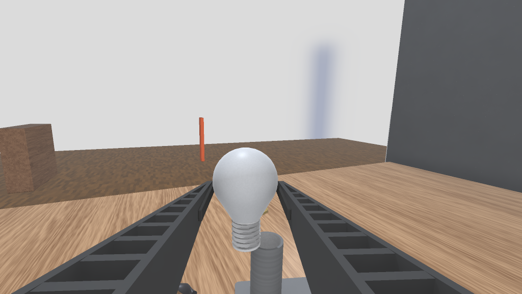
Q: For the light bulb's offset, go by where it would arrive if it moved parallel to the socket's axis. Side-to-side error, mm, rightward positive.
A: -12 mm
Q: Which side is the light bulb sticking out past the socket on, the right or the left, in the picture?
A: left
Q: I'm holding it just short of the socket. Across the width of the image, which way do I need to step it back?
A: To the right.
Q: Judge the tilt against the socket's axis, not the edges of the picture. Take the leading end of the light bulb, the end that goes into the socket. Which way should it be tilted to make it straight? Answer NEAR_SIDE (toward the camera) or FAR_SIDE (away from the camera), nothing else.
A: FAR_SIDE
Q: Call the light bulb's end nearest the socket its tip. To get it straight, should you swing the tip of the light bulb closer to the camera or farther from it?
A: farther
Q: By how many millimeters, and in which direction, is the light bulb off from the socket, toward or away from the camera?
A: 9 mm toward the camera
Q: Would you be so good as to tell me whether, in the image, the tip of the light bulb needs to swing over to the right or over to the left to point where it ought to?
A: It needs to swing 1.6° over to the left.
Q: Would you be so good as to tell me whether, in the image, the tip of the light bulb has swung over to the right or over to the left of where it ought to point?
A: It has swung 1.6° over to the right.
